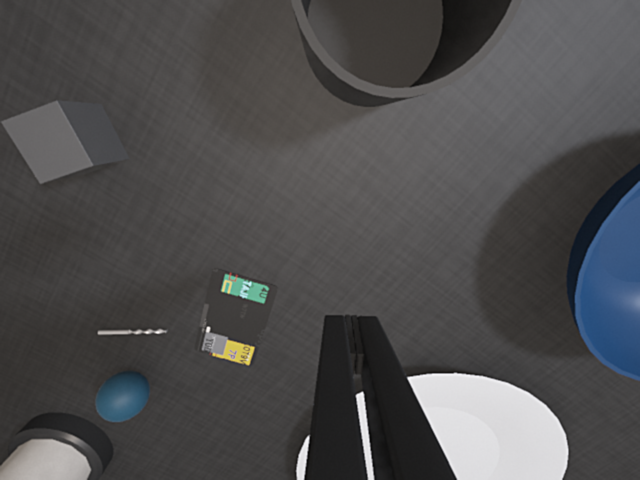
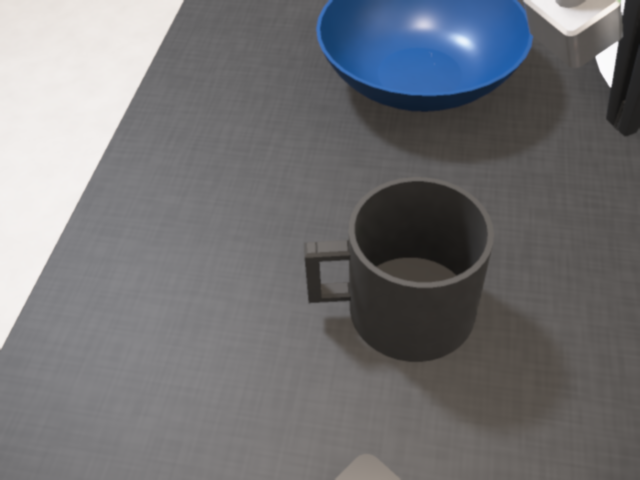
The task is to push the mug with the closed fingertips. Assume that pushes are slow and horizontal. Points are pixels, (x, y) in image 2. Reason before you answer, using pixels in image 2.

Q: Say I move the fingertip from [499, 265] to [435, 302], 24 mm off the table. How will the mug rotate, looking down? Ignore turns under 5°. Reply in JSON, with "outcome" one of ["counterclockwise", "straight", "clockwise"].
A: Center of mass: [406, 277]
Looking along the push, its line passes 20 mm left of the center of mass.
Pushing on the left turns it clockwise.
Answer: {"outcome": "clockwise"}
